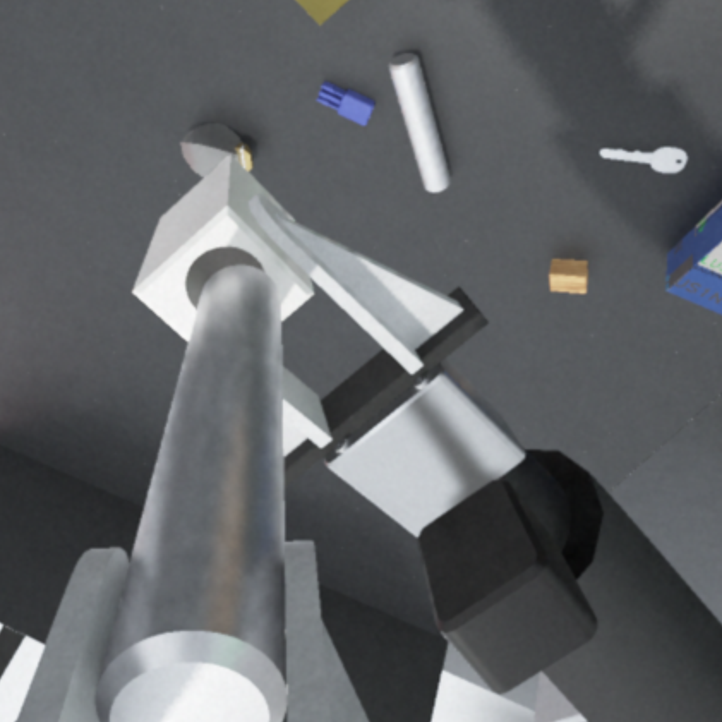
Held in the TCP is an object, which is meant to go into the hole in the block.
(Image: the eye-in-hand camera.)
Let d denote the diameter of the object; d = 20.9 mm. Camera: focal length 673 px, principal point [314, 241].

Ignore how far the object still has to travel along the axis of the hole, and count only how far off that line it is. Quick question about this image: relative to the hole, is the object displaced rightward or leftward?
It's displaced rightward.
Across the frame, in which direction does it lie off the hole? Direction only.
right
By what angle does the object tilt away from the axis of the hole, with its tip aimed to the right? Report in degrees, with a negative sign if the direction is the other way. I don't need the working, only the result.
3
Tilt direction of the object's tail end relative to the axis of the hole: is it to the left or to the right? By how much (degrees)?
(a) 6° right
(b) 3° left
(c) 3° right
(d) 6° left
b
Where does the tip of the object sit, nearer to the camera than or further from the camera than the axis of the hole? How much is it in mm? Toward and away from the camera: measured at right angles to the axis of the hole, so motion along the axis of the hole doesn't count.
Further, 3.5 mm
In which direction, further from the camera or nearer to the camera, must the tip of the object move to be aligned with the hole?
Nearer
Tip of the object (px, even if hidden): [241, 299]
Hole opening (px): [226, 284]
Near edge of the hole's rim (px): [227, 246]
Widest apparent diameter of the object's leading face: 64 px
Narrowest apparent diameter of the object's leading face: 58 px
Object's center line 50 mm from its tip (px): [228, 403]
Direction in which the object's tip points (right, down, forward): [-0.05, -0.32, 0.95]
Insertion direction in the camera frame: [-0.10, -0.32, 0.94]
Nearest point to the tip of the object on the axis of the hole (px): [226, 286]
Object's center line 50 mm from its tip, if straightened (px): [241, 403]
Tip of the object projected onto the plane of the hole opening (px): [241, 297]
